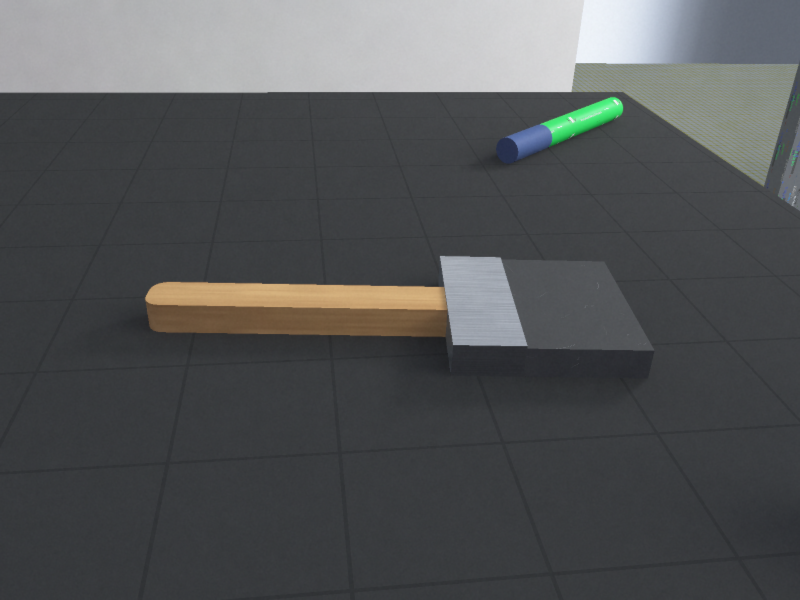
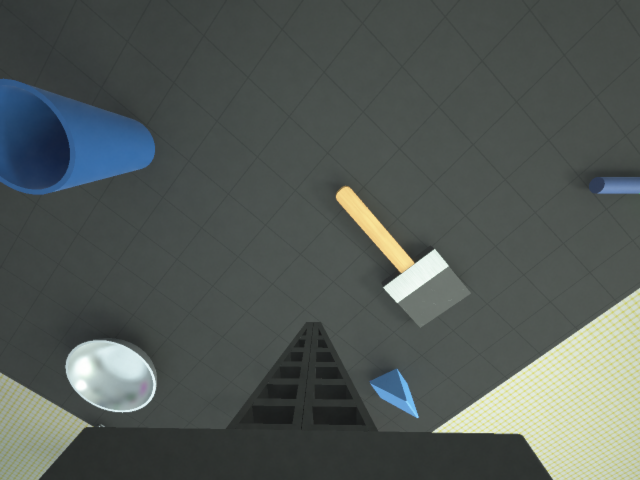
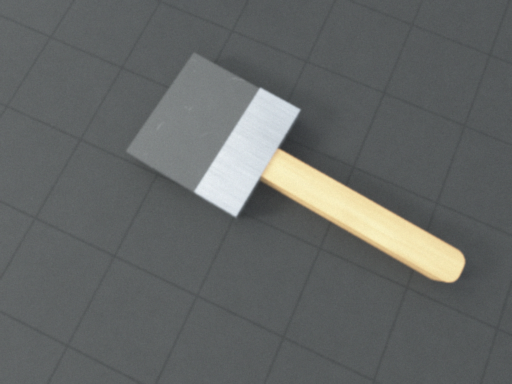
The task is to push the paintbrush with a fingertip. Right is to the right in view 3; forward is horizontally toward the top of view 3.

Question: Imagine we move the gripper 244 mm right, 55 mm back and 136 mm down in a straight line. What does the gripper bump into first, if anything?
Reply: The cup
